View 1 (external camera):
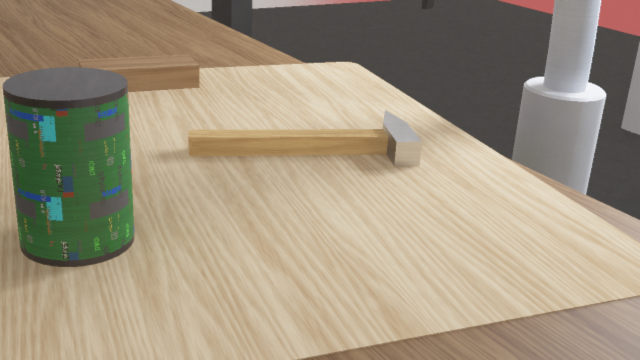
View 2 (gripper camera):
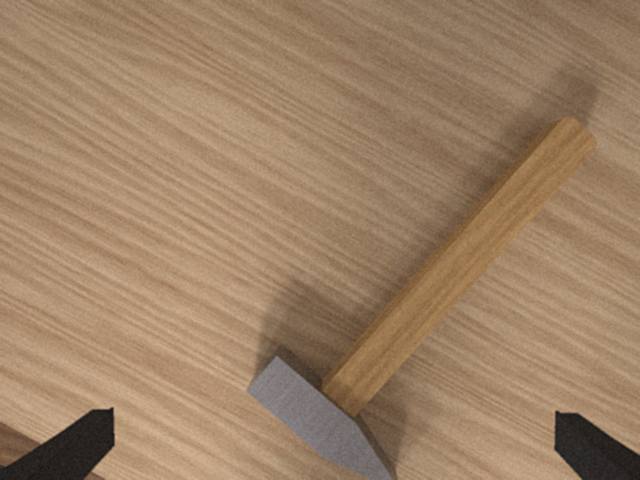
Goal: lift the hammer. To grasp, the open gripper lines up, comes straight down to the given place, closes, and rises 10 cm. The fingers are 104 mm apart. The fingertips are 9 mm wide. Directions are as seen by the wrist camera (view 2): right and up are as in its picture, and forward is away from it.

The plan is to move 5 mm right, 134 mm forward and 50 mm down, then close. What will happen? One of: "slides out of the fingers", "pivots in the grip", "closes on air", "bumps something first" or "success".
success

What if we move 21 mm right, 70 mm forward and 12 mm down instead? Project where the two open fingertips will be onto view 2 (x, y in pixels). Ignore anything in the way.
[244, 391] and [522, 392]

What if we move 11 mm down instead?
[114, 471] and [554, 475]

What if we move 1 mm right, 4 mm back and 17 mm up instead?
[111, 357] and [564, 359]
